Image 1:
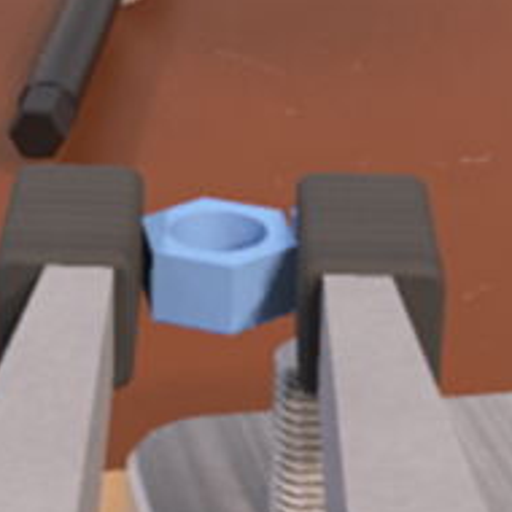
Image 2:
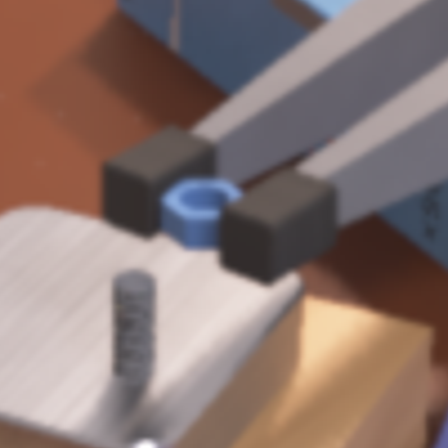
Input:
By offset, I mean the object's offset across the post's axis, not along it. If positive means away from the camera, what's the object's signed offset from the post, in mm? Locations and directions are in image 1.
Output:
-6 mm
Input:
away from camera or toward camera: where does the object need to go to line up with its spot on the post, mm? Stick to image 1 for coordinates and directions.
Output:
away from camera, 6 mm
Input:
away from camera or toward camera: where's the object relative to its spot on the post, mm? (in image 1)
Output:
toward camera, 6 mm
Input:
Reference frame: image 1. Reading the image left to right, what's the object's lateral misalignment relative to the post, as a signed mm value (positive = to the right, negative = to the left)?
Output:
-7 mm
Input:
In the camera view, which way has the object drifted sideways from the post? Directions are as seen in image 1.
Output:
To the left
